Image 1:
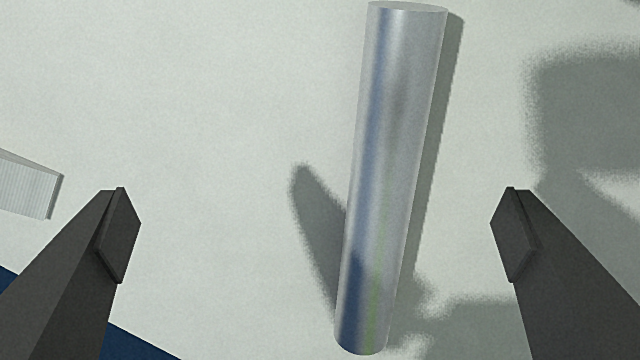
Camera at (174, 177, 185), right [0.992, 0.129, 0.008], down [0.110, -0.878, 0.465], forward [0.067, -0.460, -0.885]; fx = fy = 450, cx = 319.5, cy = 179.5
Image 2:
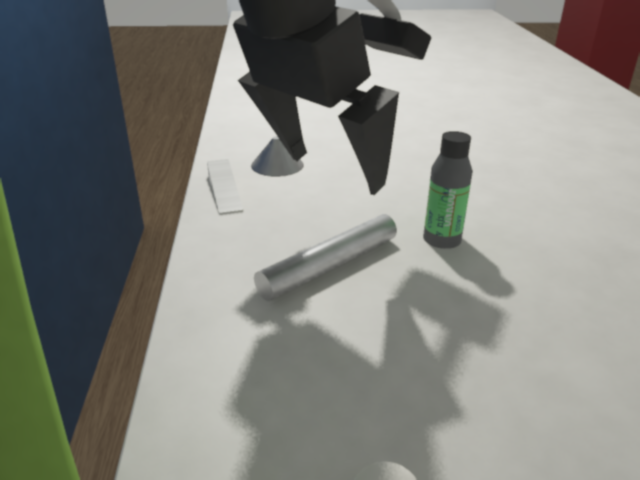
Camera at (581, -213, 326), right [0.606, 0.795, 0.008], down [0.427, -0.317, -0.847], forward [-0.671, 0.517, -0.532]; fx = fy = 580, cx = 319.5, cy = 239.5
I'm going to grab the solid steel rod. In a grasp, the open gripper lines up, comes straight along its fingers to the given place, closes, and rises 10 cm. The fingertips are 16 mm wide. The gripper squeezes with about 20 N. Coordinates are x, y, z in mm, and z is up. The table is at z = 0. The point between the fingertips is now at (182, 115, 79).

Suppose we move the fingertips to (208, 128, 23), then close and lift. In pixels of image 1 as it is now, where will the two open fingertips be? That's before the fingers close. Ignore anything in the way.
(258, 104) and (523, 104)

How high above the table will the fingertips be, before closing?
23 mm

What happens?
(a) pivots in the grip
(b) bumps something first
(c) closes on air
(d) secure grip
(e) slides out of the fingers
e

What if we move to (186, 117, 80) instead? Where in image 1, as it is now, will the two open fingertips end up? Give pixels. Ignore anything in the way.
(149, 200) and (517, 199)

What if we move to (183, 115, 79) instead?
(139, 205) and (502, 205)

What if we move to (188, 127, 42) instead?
(192, 118) and (488, 118)

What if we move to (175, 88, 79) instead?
(116, 278) and (448, 277)

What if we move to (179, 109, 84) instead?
(120, 231) and (486, 231)

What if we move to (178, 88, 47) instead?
(160, 221) and (432, 221)

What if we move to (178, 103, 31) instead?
(171, 163) and (432, 163)

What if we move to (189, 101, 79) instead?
(162, 247) and (506, 247)
